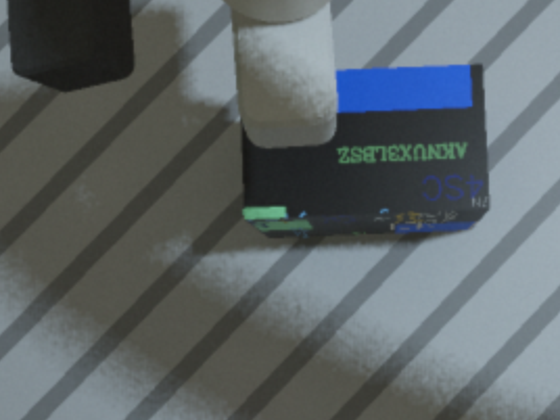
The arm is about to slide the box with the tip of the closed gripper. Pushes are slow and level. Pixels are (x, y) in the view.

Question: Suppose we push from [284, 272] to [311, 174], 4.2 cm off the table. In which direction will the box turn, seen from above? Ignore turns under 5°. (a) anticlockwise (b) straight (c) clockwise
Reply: c
